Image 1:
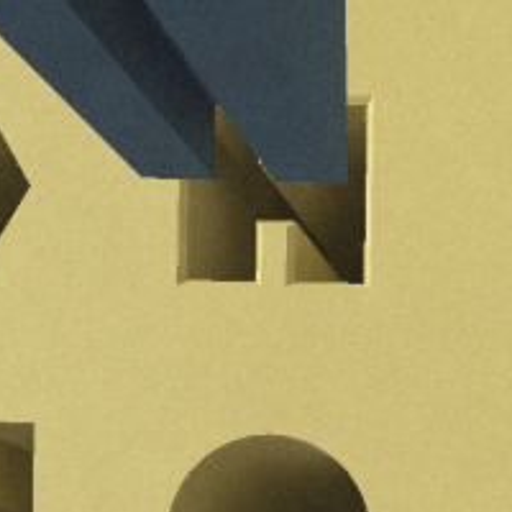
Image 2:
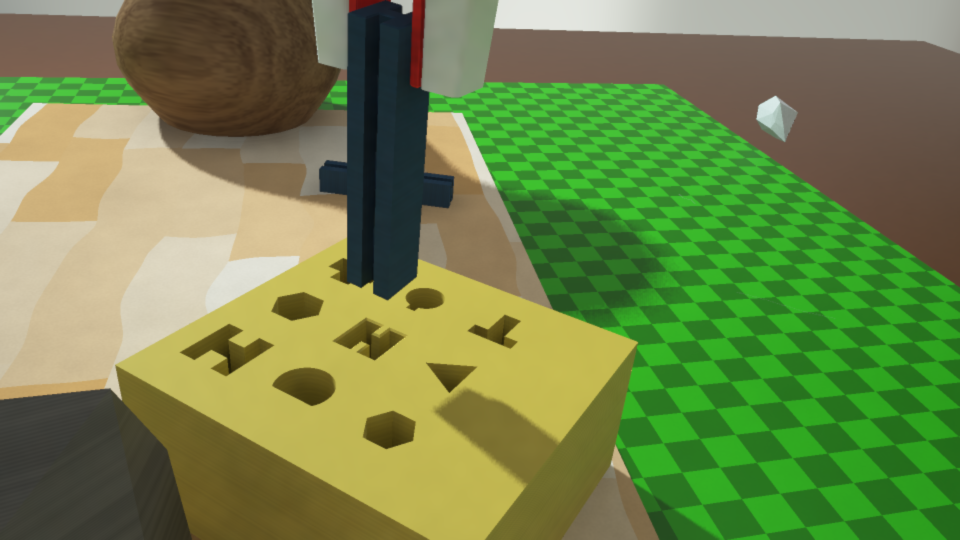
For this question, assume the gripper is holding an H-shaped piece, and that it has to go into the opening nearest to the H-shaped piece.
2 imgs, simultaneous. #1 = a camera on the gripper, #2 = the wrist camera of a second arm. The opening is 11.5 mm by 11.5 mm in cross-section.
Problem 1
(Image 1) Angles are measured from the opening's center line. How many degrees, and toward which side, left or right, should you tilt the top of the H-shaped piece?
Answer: 4 degrees, left
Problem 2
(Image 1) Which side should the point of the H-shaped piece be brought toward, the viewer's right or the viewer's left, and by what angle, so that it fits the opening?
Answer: The viewer's right, 4°
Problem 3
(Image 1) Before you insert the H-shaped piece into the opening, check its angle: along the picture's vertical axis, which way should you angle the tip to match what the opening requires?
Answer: Down
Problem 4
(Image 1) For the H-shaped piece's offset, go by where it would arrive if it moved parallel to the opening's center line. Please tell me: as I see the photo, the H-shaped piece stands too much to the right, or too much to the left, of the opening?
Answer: Too much to the right
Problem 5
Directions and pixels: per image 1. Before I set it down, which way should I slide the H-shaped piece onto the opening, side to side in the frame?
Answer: Left
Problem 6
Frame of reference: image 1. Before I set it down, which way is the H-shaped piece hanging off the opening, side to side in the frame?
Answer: Right
